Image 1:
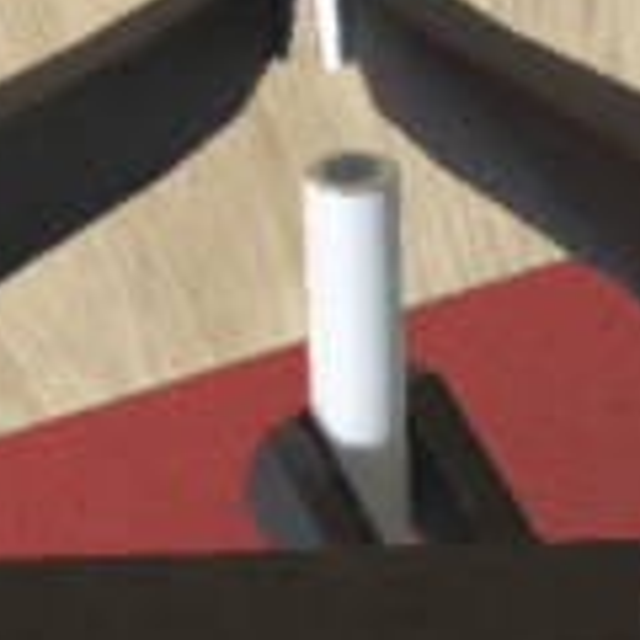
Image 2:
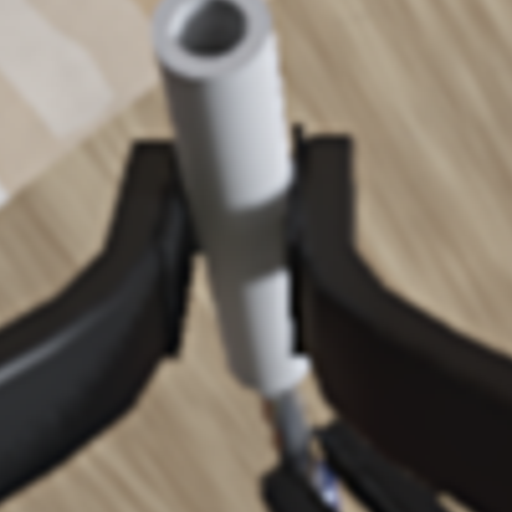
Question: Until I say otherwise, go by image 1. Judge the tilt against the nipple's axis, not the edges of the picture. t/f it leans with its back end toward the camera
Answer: true

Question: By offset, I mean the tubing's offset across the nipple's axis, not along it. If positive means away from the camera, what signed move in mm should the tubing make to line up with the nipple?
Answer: +1.2 mm

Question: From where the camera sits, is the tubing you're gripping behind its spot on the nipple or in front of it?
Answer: In front
